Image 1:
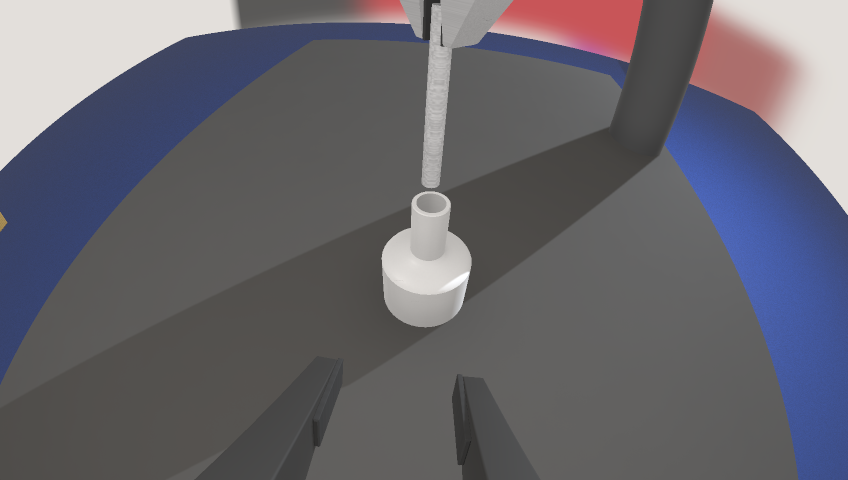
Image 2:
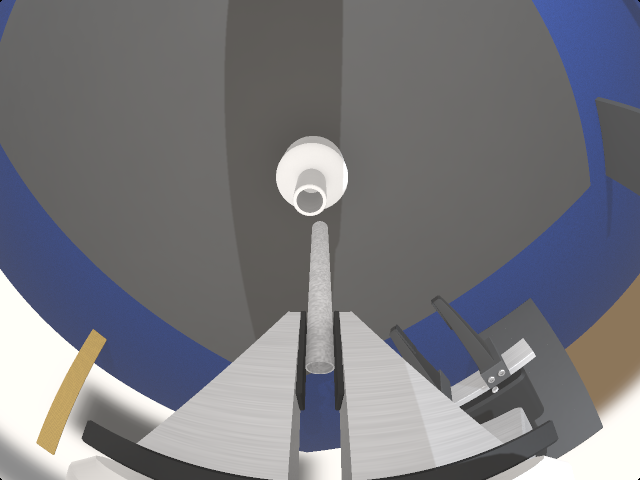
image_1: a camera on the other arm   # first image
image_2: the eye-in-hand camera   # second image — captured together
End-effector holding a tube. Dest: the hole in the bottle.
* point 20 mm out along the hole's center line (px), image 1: (434, 168)

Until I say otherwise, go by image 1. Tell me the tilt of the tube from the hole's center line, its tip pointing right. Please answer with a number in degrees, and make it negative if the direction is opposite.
0.0
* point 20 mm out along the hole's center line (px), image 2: (308, 217)
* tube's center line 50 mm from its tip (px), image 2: (319, 304)
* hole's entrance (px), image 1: (431, 202)
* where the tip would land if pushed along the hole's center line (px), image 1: (428, 214)
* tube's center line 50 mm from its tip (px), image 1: (439, 68)
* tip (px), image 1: (430, 182)

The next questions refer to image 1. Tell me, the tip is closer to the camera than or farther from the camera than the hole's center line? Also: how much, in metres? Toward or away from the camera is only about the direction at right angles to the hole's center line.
closer, 0.008 m
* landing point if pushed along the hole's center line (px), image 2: (319, 211)
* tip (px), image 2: (319, 228)
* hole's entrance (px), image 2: (309, 200)

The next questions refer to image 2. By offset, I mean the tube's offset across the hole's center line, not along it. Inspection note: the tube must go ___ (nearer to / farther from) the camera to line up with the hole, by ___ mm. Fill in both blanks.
Nearer to, 6 mm

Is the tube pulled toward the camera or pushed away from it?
pushed
